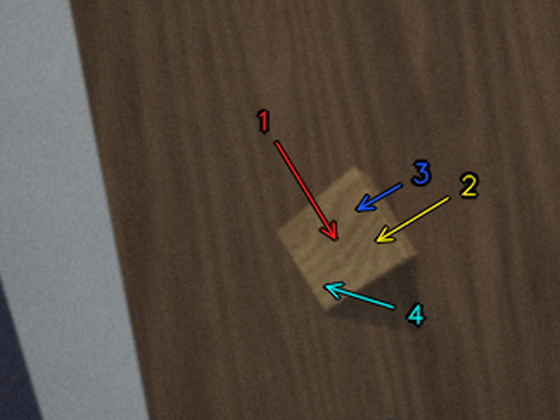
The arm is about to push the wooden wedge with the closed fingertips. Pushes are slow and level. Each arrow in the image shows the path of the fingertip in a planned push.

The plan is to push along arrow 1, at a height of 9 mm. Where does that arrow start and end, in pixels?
From (276, 142) to (334, 238)

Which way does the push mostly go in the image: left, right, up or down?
down

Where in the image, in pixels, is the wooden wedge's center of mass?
(355, 235)

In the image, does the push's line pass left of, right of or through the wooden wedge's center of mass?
Left of it

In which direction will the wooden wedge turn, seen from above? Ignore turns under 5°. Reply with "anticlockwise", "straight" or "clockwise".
anticlockwise
